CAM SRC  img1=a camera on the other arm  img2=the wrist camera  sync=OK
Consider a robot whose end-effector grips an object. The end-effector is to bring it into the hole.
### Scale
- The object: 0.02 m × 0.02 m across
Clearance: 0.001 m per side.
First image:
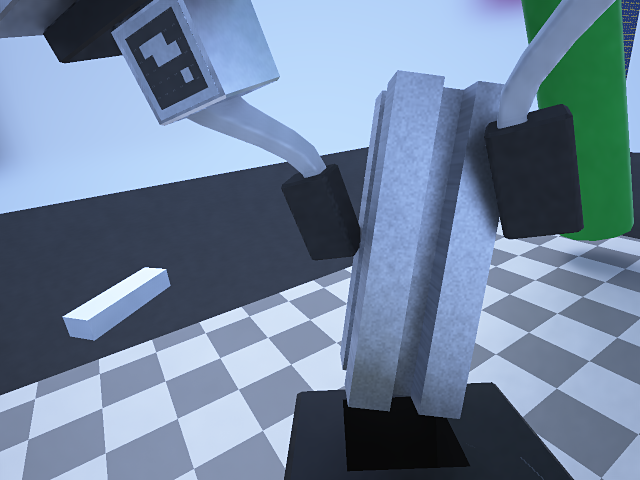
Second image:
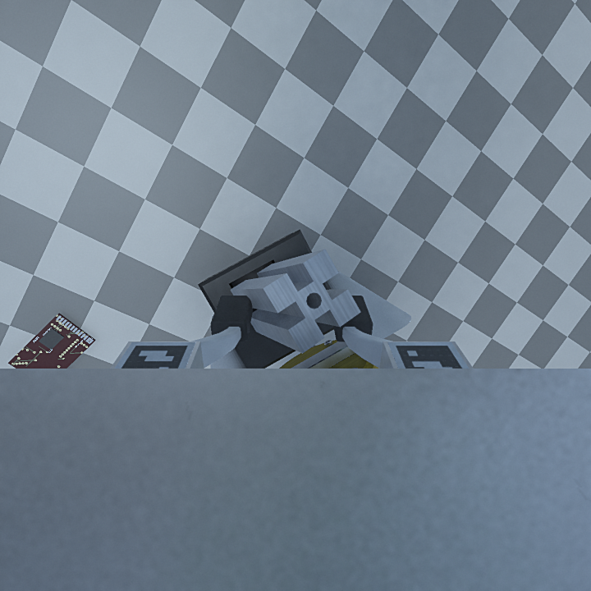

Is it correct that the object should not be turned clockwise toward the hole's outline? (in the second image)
No

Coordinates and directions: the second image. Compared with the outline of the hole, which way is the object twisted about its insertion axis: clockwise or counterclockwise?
It's twisted counterclockwise.

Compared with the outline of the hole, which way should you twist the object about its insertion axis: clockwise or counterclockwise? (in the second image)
Twist it clockwise.

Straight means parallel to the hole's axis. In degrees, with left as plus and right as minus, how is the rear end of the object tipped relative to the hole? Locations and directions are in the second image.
-10°

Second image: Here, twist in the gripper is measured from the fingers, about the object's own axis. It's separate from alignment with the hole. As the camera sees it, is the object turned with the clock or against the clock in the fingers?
against

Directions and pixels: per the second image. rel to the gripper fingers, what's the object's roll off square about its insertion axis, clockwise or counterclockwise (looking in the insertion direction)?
counterclockwise

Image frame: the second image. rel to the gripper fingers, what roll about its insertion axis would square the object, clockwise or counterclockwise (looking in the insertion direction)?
clockwise

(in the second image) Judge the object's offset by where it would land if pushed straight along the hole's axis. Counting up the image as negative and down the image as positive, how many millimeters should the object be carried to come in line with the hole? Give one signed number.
-0.6 mm

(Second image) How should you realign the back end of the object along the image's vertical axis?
Tilt it down

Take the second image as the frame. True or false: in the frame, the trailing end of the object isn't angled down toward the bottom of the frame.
True

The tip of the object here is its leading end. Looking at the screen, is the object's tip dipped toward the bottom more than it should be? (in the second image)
Yes
